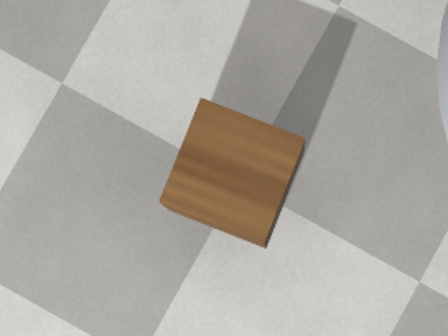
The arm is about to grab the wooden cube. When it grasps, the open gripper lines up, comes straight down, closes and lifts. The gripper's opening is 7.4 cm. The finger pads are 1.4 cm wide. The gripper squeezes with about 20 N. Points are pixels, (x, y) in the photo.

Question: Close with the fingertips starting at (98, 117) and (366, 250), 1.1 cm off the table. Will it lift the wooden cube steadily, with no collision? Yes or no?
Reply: Yes
